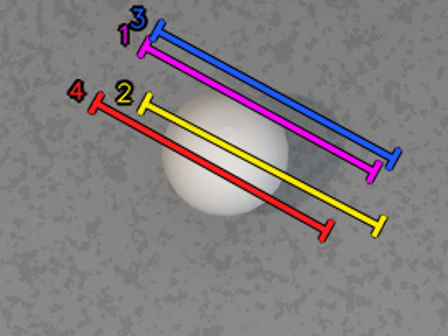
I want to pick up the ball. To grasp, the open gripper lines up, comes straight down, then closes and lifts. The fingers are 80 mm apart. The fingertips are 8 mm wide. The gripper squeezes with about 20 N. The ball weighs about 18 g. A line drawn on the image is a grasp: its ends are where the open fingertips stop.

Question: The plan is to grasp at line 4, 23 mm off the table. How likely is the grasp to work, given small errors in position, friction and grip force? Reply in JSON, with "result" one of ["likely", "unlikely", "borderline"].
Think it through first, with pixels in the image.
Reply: Open fingertips: (96, 103) and (326, 230)
Way in: clear.
The fingers overlap it by 16 mm from their tips.
Width at the pads: 36 mm
Once gripped, the pads press on it about 15° from head-on.
Weight: about 18 g
Center of mass: (225, 152), 7 mm horizontally from the middle of where it's gripped
The pads can hold that.
Answer: {"result": "likely"}
